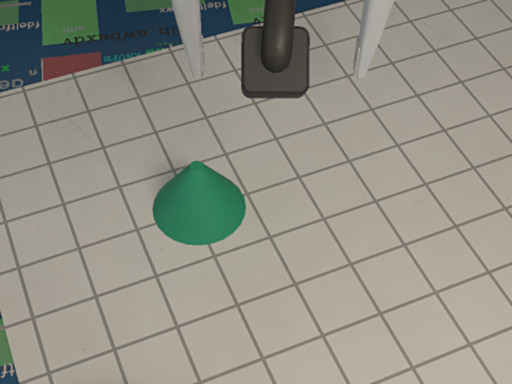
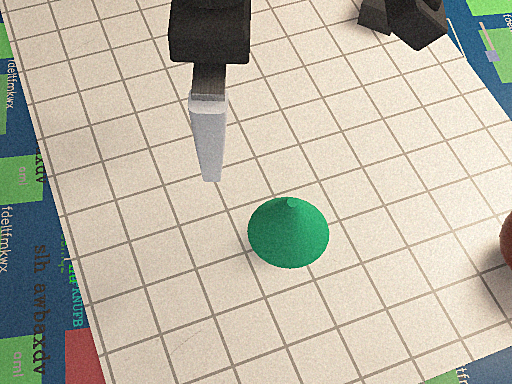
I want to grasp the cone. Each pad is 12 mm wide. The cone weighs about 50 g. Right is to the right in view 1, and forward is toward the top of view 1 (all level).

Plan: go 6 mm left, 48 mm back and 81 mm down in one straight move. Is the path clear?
No.
